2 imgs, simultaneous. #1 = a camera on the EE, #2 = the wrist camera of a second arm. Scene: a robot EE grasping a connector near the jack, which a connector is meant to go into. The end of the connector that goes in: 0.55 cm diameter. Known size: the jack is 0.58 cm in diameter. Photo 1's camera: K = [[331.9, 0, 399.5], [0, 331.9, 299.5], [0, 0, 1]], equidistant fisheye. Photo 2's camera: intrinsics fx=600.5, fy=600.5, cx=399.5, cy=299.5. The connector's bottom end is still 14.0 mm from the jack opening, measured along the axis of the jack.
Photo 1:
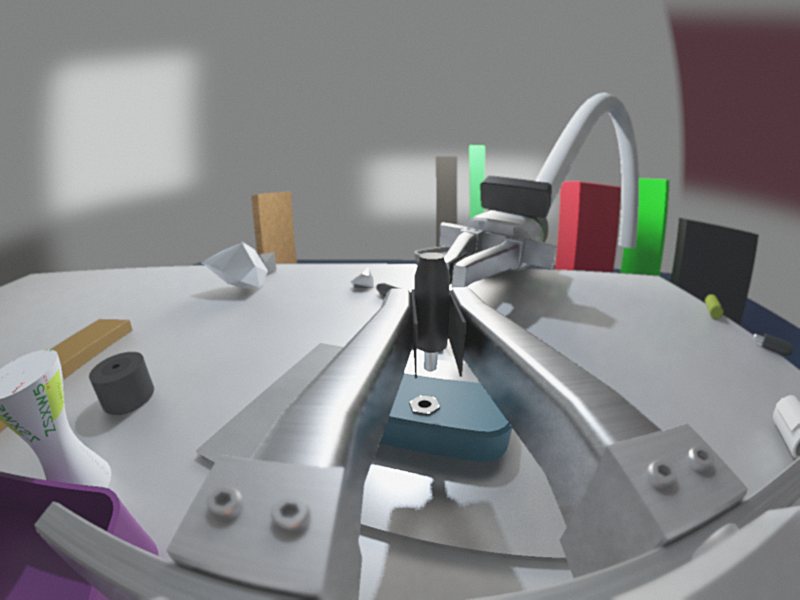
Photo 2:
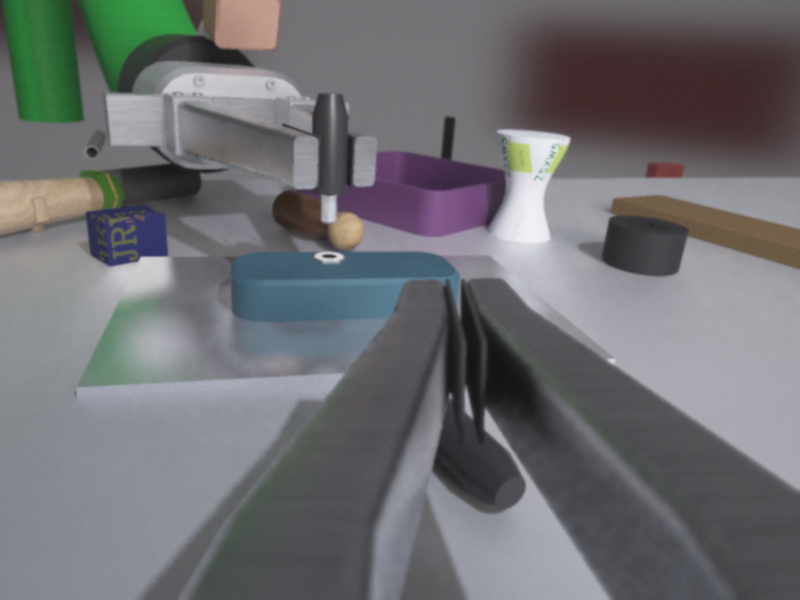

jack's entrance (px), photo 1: (424, 404)
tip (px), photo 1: (430, 369)
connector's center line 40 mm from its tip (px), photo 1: (431, 267)
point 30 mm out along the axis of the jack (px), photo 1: (425, 335)
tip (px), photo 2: (328, 222)
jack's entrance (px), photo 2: (329, 256)
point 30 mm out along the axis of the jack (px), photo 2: (331, 176)
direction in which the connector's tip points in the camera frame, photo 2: [-0.06, 0.94, 0.34]
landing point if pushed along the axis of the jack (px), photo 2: (327, 259)
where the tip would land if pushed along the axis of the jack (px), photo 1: (429, 398)
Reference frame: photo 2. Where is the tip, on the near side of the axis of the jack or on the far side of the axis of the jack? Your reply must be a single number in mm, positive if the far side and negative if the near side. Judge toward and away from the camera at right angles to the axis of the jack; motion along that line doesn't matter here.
-3.9
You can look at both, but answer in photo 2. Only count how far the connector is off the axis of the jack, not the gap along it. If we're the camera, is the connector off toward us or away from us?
toward us
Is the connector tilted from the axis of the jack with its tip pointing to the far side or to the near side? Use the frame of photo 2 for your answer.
near side
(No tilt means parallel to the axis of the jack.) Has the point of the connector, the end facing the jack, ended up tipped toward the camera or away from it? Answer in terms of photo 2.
Toward the camera
